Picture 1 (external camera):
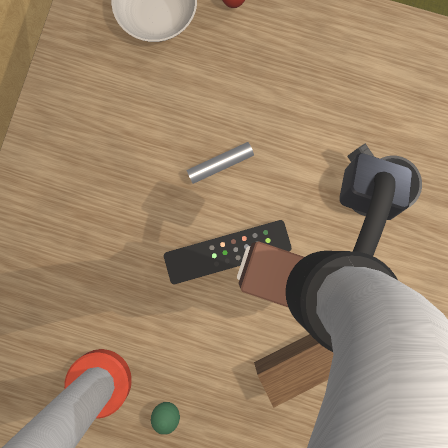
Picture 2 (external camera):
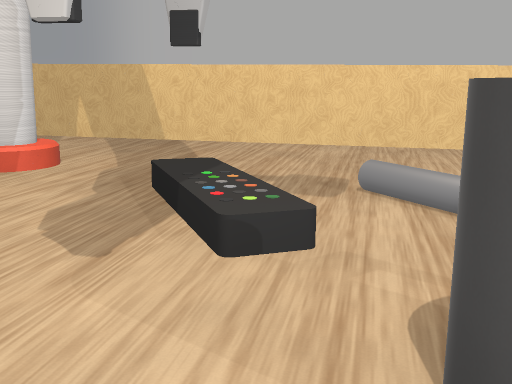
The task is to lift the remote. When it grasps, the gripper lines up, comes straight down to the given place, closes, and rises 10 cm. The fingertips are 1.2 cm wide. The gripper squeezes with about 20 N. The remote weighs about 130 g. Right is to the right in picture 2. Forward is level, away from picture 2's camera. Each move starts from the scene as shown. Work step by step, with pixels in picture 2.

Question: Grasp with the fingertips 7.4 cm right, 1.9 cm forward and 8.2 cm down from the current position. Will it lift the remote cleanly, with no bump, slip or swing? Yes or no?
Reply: Open fingertips: (285, 254) and (320, 199)
Their height above the table: 1.0 cm
Way in: clear.
The fingers overlap it by 0.9 cm from their tips.
They only catch its edge, so the first finger pushes it aside.
Answer: No

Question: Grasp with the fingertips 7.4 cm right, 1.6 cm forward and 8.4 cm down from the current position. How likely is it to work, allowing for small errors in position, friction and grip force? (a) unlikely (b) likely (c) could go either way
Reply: Open fingertips: (285, 260) and (321, 202)
Their height above the table: 0.9 cm
Way in: clear.
The fingers overlap it by 1.0 cm from their tips.
They only catch its edge, so the first finger pushes it aside.
Answer: a
